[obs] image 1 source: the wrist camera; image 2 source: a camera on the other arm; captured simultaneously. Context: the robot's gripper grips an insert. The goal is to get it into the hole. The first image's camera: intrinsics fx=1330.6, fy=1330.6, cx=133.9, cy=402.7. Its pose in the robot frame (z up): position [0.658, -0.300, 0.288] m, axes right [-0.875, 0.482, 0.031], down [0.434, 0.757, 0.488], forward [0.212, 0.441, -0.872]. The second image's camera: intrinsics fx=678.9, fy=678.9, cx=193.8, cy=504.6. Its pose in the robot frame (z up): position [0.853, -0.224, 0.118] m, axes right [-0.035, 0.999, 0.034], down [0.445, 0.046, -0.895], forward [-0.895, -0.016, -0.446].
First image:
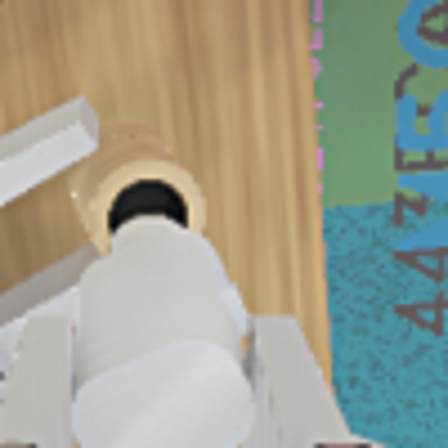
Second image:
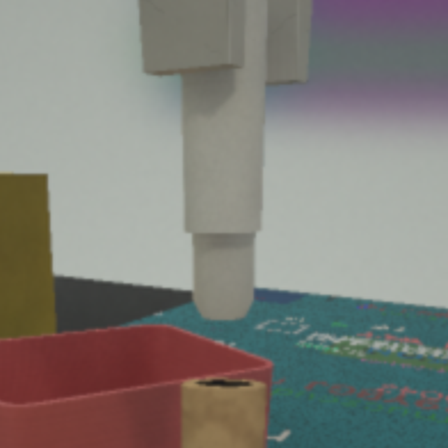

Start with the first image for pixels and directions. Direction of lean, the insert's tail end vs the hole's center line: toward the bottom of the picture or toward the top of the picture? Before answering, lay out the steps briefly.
Tip at (150, 249)
50 mm back along its center line: (160, 382)
If it were straight, that would be at (218, 362)
The difference has a component of 18.5 px toward the bottom of the picture
At about 7.2 px/mm, that's 18.5 / 7.2 = 2.6 mm
Its tail end leans asin(2.6 / 50) = 3° that way, so its tip points toward the top of the picture
=> down

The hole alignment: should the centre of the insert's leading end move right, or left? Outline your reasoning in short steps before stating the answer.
Tip at (150, 249), hole at (148, 219)
Gap along the axis ≈ 15.9 mm
Pushed straight in, it lands at (133, 223)
Its miss has a component of 14.3 px left
Scale that way ≈ 5.69 px/mm
Offset = 14.3 / 5.69 = 2.5 mm
=> right

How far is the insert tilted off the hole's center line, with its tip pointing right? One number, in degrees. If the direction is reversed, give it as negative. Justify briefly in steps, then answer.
Tip at (150, 249)
50 mm back along its center line: (160, 382)
If it were straight, that would be at (218, 362)
The difference has a component of 56.8 px left
At about 7.63 px/mm, that's 56.8 / 7.63 = 7.4 mm
Its tail end leans asin(7.4 / 50) = 9° that way, so its tip points right
=> 9
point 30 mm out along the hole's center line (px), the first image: (182, 271)
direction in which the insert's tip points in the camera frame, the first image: [-0.02, -0.45, 0.90]
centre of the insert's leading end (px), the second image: (223, 316)
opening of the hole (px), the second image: (224, 383)
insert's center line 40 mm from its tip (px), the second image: (224, 120)
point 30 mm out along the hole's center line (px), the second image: (228, 252)
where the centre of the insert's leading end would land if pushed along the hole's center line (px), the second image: (221, 384)
